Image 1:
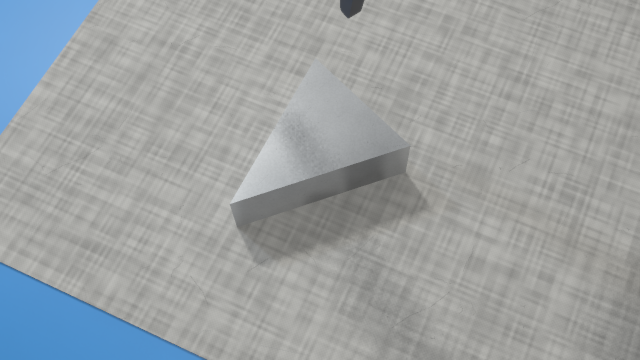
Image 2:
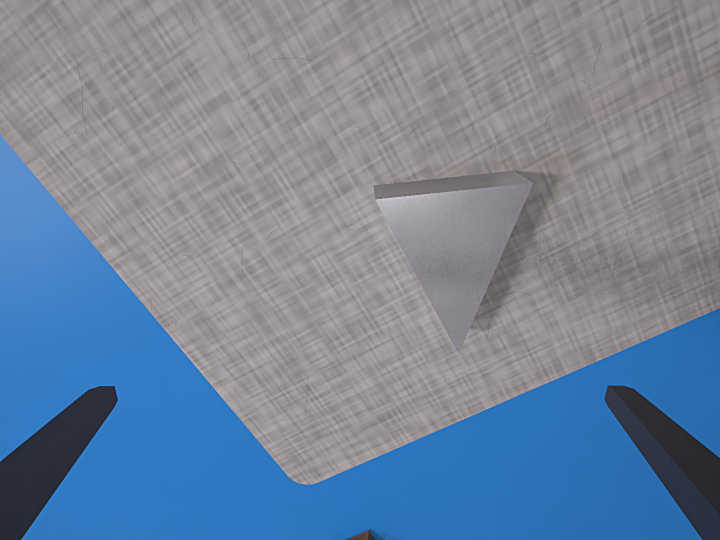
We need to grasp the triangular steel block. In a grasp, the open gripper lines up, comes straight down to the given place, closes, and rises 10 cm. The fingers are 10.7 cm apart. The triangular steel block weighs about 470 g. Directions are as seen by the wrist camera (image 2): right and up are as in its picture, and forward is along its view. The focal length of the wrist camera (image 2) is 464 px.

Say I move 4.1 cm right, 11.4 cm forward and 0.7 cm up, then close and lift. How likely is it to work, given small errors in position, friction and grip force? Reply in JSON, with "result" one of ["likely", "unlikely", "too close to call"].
{"result": "too close to call"}

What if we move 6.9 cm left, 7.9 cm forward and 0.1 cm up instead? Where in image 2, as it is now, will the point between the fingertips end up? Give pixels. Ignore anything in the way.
[183, 336]

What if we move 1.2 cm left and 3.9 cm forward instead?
[320, 358]

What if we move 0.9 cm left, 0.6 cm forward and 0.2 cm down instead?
[320, 396]

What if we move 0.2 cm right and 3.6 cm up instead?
[367, 227]
